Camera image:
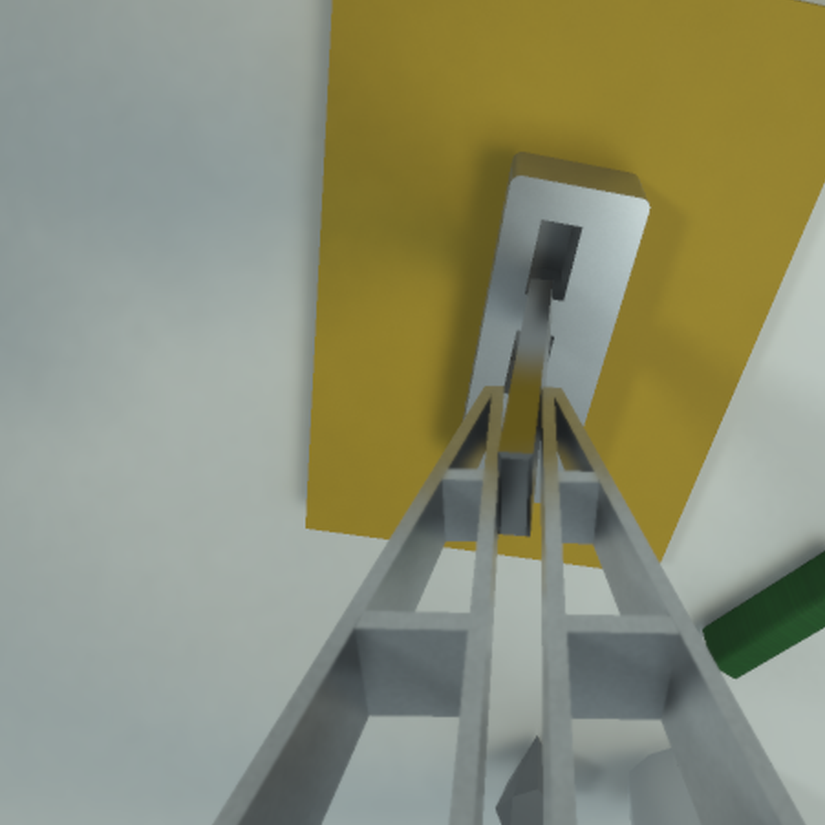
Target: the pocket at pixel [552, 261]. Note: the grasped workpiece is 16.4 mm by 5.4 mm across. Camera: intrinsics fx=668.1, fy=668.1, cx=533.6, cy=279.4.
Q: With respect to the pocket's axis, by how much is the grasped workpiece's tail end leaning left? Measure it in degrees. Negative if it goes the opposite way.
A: 4

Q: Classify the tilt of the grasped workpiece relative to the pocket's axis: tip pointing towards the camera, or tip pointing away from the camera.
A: away

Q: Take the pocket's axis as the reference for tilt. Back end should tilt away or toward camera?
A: away

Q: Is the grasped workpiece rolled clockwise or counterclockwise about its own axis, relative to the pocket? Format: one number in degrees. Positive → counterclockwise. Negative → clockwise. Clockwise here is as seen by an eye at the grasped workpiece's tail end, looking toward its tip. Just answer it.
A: 10

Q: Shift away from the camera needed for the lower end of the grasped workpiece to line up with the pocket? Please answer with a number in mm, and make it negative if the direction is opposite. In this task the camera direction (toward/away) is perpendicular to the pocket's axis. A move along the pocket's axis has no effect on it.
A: -10.7

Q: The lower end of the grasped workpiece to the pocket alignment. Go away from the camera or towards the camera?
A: towards
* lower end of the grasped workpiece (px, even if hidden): [540, 308]
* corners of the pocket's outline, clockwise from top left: [541, 219], [582, 227], [563, 301], [524, 294]
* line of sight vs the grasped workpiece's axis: 26 degrees
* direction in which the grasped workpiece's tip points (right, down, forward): [0.07, -0.39, 0.92]
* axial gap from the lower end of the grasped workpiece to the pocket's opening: 4.4 mm
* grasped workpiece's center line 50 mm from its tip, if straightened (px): [543, 449]
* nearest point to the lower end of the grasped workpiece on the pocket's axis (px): [553, 270]
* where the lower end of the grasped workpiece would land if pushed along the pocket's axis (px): [540, 299]
